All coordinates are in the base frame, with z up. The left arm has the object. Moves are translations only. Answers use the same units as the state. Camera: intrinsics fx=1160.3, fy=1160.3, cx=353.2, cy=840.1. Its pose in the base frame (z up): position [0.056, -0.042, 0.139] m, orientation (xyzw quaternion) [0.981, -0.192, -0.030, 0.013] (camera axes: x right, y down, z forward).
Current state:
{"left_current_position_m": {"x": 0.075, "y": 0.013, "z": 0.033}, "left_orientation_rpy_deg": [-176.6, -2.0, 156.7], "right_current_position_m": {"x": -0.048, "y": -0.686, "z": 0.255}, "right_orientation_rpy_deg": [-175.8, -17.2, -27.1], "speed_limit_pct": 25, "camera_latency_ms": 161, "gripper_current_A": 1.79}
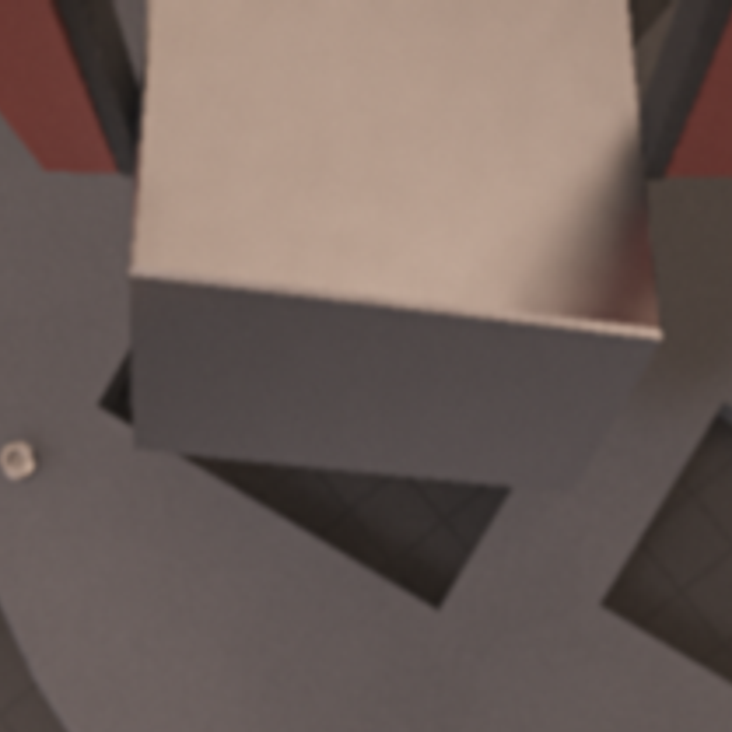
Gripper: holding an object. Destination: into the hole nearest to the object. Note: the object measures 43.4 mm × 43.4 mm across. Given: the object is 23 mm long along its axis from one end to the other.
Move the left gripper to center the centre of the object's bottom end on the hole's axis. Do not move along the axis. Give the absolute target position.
{"x": 0.076, "y": 0.014, "z": 0.033}

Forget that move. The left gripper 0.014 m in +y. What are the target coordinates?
{"x": 0.075, "y": 0.027, "z": 0.033}

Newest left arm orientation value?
[-176.6, -2.0, 156.7]
